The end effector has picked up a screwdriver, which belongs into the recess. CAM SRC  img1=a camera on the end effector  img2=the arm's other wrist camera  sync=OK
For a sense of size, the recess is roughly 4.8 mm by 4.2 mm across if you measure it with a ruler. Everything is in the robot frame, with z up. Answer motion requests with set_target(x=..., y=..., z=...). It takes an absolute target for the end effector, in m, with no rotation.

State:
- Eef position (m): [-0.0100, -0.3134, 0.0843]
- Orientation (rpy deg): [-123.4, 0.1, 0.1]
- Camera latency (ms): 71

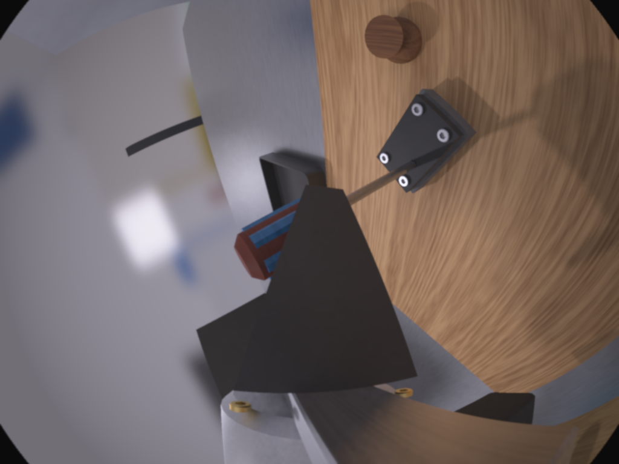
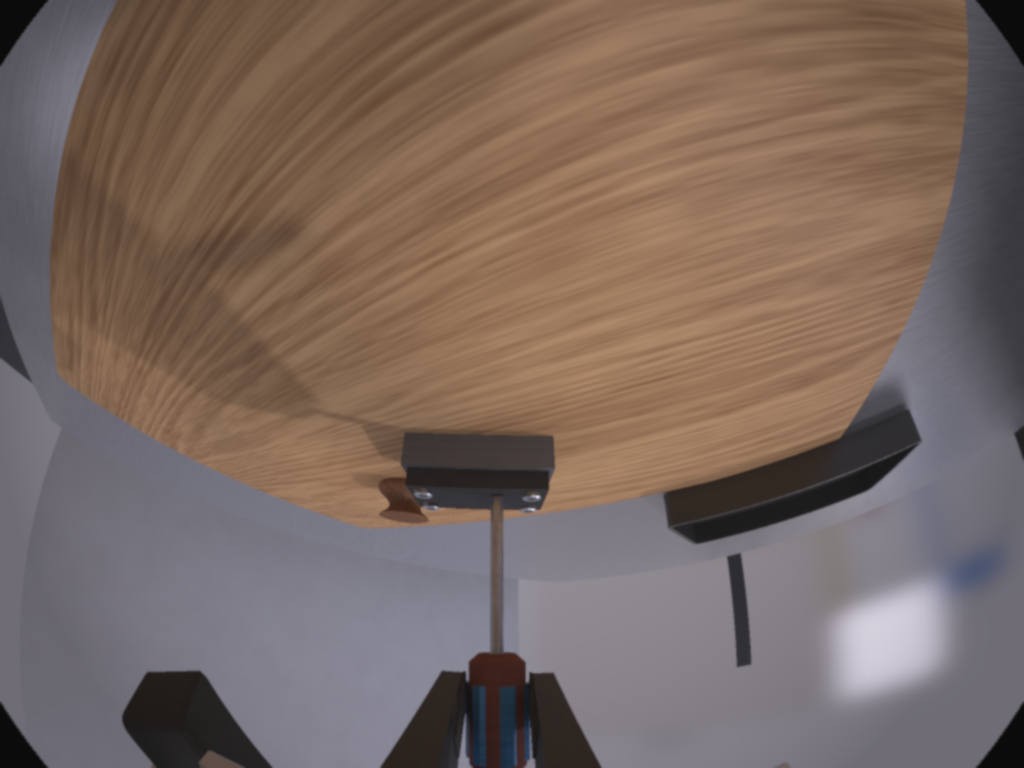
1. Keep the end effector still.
set_target(x=-0.0100, y=-0.3134, z=0.0843)
